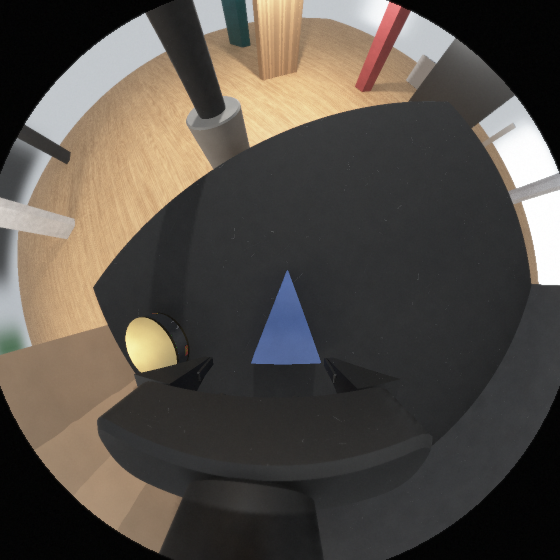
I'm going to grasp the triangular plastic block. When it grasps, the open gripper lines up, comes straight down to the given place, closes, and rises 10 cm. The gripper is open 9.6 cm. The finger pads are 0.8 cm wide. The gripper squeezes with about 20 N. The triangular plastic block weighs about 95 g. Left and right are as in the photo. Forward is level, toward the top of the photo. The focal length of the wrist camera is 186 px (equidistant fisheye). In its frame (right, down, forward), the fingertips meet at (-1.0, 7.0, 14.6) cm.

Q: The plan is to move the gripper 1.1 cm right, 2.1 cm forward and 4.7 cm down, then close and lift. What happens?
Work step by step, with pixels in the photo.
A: Open fingertips: (236, 326) and (325, 325)
Their height above the table: 1.8 cm
Way in: clear.
The fingers overlap it by 1.0 cm from their tips.
Width at the pads: 4.6 cm
Once gripped, the pads press on it about 20° from head-on.
Weight: about 95 g
Center of mass: (286, 331), 0.7 cm horizontally from the middle of where it's gripped
The pads can hold that.
Answer: It's held firmly, and lifts cleanly.
